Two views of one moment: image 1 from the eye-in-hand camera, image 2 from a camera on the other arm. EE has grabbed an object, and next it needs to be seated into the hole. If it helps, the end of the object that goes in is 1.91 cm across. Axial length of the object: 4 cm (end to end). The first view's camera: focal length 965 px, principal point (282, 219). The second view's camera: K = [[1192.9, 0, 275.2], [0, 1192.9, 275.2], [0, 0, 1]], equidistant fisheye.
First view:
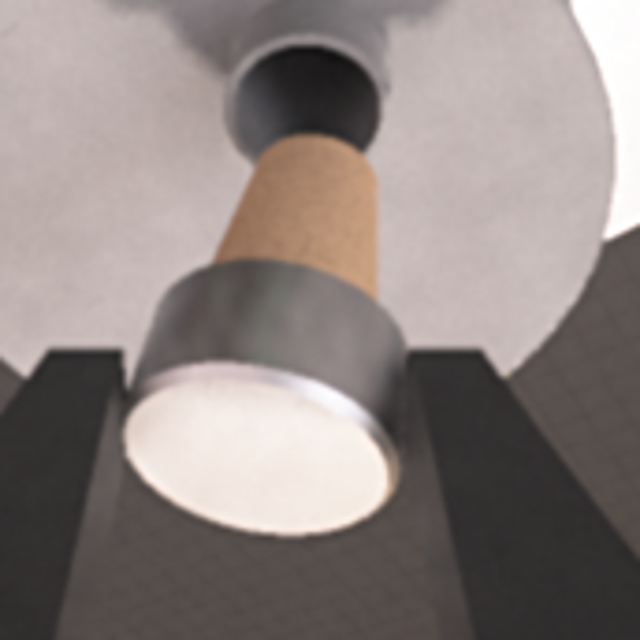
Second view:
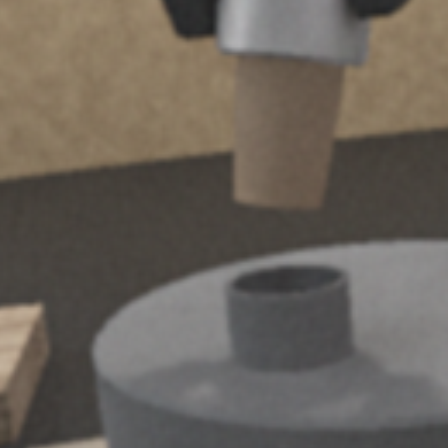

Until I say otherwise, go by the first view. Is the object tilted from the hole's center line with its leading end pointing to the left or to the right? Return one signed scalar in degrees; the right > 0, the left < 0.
7
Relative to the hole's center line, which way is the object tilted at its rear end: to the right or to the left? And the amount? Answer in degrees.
Left, 7 deg
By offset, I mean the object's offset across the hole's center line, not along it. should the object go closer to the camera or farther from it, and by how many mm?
closer to the camera, 3 mm
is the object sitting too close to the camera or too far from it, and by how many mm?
too far from the camera, 3 mm
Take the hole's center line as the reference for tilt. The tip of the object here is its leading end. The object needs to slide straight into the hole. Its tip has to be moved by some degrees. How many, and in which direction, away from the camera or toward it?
8 degrees, away from the camera.
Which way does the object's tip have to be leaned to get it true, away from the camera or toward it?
Away
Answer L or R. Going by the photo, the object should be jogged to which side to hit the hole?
L
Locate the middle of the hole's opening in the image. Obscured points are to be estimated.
(306, 112)
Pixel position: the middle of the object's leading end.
(315, 184)
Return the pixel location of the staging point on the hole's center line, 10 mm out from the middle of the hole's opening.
(305, 151)
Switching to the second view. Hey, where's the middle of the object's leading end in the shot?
(278, 202)
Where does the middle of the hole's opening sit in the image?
(286, 279)
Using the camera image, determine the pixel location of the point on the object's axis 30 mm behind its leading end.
(293, 33)
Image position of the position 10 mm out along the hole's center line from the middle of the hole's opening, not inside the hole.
(281, 224)
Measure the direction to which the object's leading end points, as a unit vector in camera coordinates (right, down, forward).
[-0.09, 0.98, 0.18]
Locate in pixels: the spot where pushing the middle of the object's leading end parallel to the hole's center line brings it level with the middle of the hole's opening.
(284, 275)
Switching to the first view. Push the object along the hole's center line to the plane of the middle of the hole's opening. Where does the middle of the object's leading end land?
(317, 130)
